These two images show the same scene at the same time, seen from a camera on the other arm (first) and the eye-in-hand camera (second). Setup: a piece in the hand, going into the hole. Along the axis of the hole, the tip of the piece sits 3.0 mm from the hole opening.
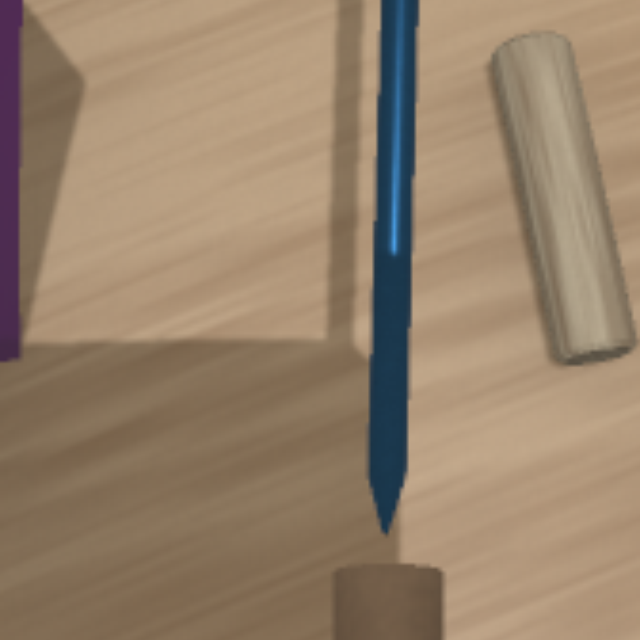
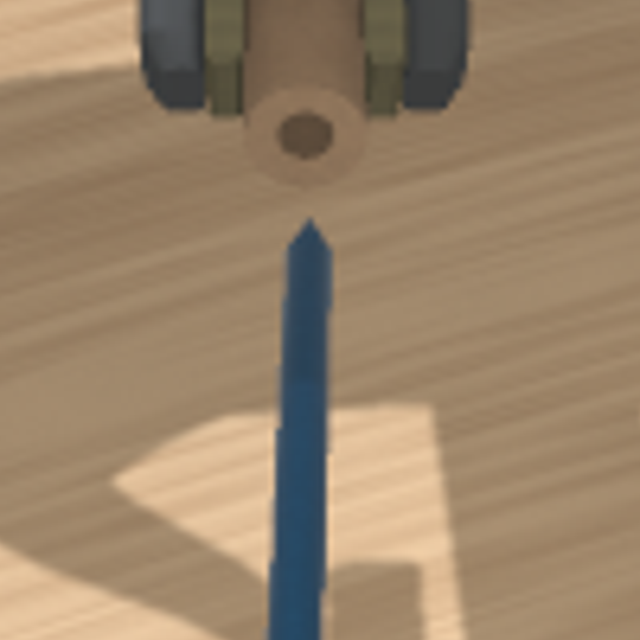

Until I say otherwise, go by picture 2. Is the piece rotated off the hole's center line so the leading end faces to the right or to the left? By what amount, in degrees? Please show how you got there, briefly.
Leading end at (309, 221)
30 mm back along its center line: (298, 549)
If it were straight, that would be at (315, 600)
The difference has a component of 16.3 px to the left
At about 22.14 px/mm, that's 16.3 / 22.14 = 0.7 mm
Its back end leans asin(0.7 / 30) = 1° that way, so its leading end points to the right
Final answer: Right, 1°
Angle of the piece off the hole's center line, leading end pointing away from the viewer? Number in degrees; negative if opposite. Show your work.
Leading end at (309, 221)
30 mm back along its center line: (298, 549)
If it were straight, that would be at (315, 600)
The difference has a component of 49.0 px toward the viewer
At about 16.1 px/mm, that's 49.0 / 16.1 = 3.0 mm
Its back end leans asin(3.0 / 30) = 6° that way, so its leading end points away from the viewer
Final answer: 6
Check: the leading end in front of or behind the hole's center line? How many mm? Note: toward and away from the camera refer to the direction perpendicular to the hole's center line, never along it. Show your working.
Picture 2: leading end at (309, 221), hole at (305, 137)
Picture 1: leading end at (385, 534), hole at (388, 572)
Let g be the gap along the axis, d the offset away from picture 2's camera, and s the offset to the right in picture 2
s ≈ 0.1 mm
In picture 2 it looks 4.6 mm out along the axis: 0.55 g + 0.83 d = 4.6
In picture 1 it looks 2.4 mm out along the axis: 0.99 g - 0.15 d = 2.4
Solving: g = 3.0 mm, d = 3.6 mm
Final answer: Behind, 3.6 mm
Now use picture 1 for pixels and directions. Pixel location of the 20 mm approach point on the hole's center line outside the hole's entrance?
(388, 257)
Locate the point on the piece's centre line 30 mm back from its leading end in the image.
(397, 78)
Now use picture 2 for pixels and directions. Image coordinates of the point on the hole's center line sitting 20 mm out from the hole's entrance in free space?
(309, 364)
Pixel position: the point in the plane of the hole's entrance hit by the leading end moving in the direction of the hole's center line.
(309, 190)
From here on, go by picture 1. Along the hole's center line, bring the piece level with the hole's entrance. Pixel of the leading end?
(385, 581)
